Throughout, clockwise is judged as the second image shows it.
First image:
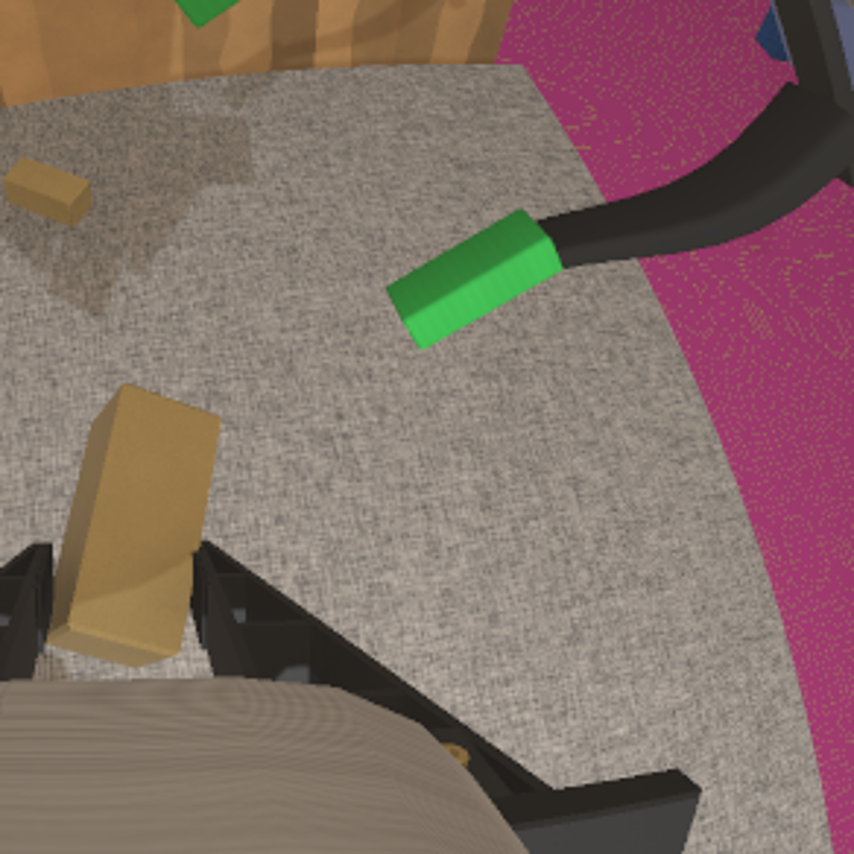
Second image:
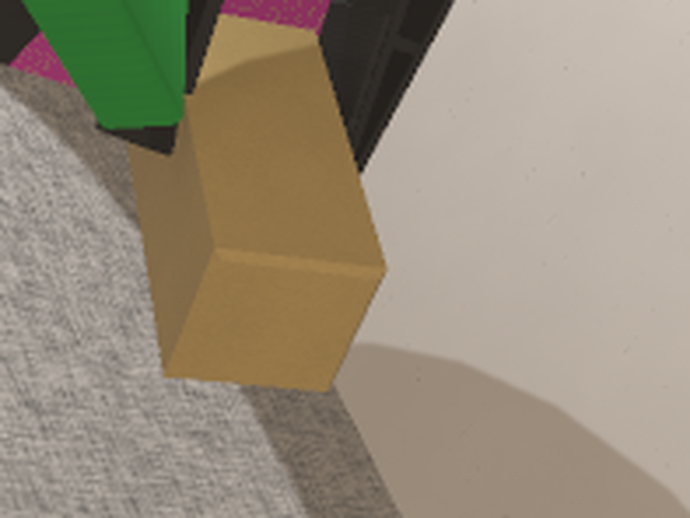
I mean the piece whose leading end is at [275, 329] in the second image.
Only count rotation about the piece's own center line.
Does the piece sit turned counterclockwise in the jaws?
Yes
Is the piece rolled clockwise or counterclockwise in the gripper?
Counterclockwise
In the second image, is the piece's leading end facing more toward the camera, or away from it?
Toward
